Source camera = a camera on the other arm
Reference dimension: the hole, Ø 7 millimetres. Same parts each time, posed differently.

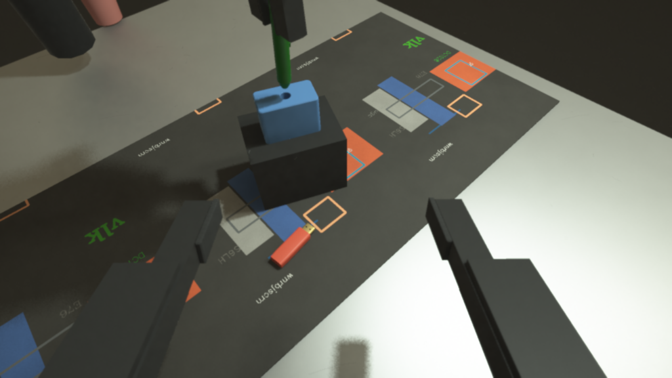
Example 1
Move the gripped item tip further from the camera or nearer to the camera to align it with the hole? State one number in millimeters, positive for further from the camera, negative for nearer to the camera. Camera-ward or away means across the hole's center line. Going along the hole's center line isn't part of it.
1.2

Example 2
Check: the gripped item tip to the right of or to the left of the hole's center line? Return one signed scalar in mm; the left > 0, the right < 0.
-0.7
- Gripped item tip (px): (284, 86)
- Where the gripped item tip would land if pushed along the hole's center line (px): (286, 96)
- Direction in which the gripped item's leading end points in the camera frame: [-0.05, 0.55, 0.84]

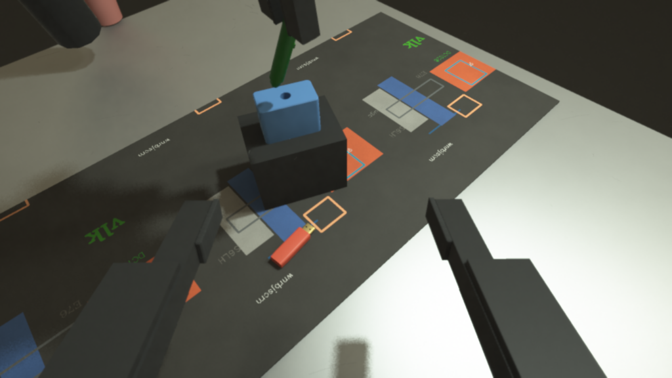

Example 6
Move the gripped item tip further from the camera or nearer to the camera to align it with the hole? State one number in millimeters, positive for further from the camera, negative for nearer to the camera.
6.1

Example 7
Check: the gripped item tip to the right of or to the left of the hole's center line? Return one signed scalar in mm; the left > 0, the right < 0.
5.4
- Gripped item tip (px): (274, 85)
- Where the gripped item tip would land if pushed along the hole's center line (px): (278, 103)
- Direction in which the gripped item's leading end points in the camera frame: [-0.33, 0.53, 0.78]
